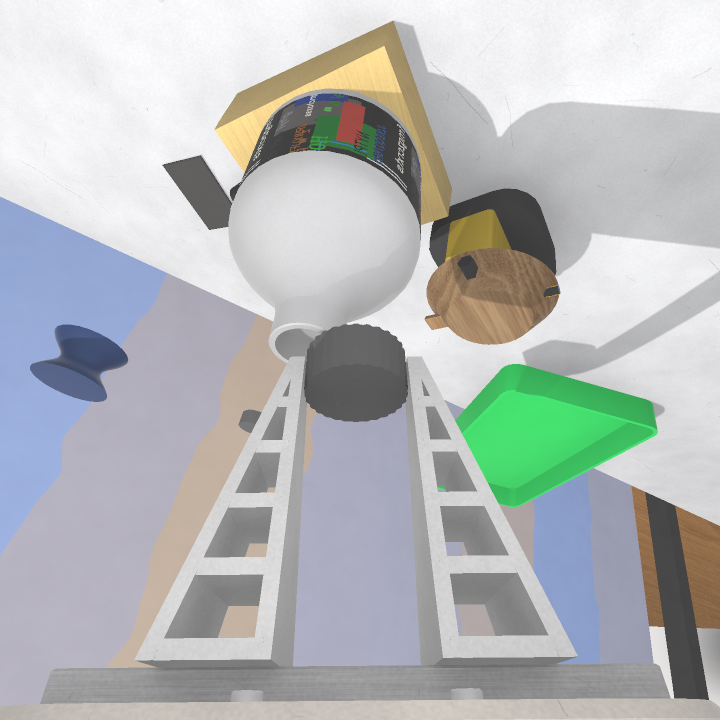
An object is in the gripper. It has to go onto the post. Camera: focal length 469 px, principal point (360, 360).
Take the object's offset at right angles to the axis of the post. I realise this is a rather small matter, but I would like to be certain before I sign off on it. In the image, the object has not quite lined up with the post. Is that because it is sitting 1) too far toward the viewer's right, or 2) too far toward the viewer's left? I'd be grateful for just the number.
1

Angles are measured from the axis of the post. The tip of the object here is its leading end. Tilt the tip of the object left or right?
Right

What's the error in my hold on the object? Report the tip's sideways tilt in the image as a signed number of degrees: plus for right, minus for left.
-5°

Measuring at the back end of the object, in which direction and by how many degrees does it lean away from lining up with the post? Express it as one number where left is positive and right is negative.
-5°

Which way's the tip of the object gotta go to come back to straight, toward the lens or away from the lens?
Toward

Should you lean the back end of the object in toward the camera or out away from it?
away

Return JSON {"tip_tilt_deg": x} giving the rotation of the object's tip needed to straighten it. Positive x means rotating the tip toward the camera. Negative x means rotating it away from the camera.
{"tip_tilt_deg": 2}

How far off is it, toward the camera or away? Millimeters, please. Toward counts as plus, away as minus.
+5 mm
